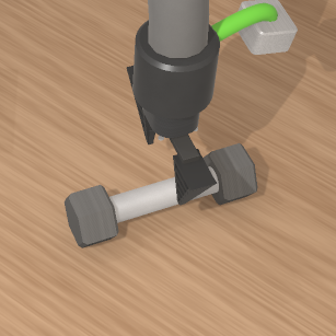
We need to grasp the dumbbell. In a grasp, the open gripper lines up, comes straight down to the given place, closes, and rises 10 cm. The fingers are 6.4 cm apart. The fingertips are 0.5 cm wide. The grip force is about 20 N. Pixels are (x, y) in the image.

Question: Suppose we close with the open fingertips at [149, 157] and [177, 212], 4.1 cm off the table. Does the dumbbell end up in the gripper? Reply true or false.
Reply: false
